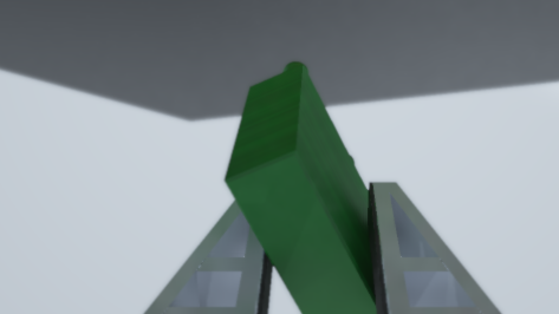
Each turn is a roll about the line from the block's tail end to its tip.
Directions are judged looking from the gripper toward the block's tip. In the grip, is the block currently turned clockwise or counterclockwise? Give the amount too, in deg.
counterclockwise, 25 deg

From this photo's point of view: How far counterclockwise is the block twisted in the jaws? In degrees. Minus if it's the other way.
+25

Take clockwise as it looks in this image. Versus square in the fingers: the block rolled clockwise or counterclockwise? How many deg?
counterclockwise, 25 deg

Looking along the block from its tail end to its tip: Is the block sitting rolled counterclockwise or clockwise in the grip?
counterclockwise
